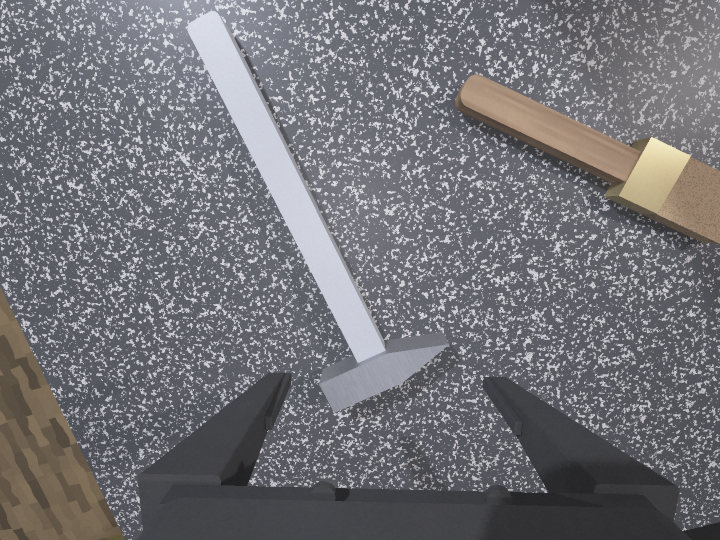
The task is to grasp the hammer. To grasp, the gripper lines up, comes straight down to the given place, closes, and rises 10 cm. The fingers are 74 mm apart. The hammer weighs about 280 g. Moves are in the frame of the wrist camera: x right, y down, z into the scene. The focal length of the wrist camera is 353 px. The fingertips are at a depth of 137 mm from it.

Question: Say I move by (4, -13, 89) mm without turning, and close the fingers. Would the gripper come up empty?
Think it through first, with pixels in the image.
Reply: Open fingertips: (324, 315) and (440, 318)
Their height above the table: 8 mm
Way in: clear.
The fingers overlap it by 8 mm from their tips.
Width at the pads: 20 mm
Once gripped, the pads press on it about 10° from head-on.
Weight: about 280 g
Center of mass: (363, 346), 21 mm horizontally from the middle of where it's gripped
The pads can hold that.
Answer: No.

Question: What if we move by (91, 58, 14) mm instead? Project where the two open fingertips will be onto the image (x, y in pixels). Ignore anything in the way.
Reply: (510, 503) and (684, 507)

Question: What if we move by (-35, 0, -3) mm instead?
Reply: (197, 381) and (392, 384)

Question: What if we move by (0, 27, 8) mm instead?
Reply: (295, 437) and (476, 441)

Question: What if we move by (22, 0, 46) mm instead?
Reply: (351, 350) and (494, 353)

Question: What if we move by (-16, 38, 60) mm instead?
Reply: (284, 412) and (416, 415)

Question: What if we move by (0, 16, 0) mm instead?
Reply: (290, 418) and (481, 422)

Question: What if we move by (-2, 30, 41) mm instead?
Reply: (302, 411) and (449, 415)
